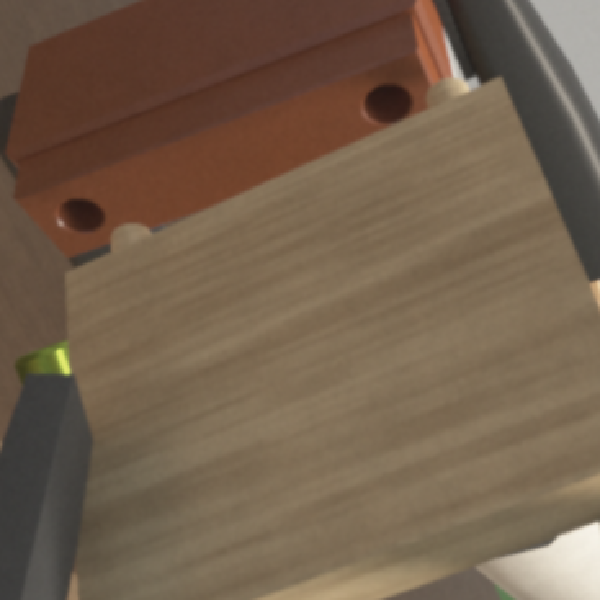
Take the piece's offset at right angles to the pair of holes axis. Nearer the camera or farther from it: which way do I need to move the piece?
Farther from it.
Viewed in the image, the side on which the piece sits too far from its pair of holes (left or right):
Right
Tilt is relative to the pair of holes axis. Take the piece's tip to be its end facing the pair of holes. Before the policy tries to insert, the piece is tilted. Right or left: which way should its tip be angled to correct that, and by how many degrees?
Right, 7 degrees
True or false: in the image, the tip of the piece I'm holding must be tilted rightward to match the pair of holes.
True
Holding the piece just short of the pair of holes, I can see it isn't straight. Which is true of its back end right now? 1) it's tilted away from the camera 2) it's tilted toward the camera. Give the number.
1
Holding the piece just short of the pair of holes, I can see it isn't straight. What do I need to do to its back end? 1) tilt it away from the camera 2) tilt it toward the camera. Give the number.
2
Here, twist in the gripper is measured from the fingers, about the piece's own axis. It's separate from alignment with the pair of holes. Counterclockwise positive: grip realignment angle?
-23°
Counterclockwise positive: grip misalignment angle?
+23°
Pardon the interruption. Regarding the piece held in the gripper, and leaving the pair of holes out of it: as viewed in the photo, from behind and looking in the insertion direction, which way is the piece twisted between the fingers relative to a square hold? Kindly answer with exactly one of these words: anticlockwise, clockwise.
anticlockwise
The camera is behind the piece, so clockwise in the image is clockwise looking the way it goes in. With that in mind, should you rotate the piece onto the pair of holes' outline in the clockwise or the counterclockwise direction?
Rotate it in the clockwise direction.
